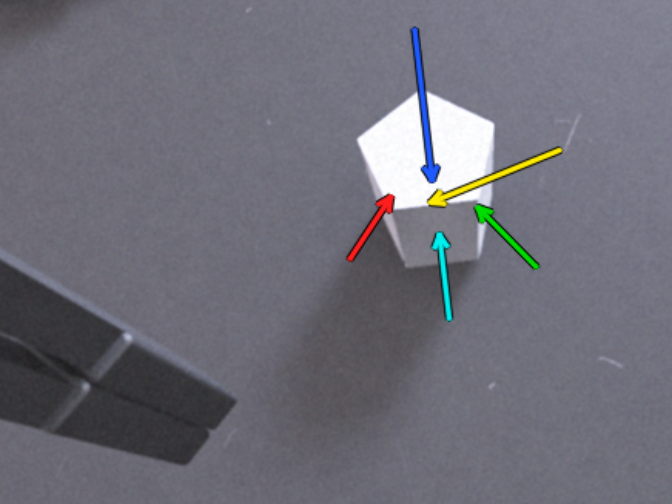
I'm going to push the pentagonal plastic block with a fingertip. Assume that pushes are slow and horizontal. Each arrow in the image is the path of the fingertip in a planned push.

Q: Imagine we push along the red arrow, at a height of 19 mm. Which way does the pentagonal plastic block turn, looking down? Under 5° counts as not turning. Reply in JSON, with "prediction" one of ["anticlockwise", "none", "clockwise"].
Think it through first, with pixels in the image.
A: The push goes from [350, 258] to [390, 197].
In the image, it goes mostly up.
The center of mass is at [433, 187]. Projected to the push's height, it's at [434, 192].
The push's line passes left of the center of mass.
Pushing up, left of the center of mass, turns it clockwise.
Answer: {"prediction": "clockwise"}
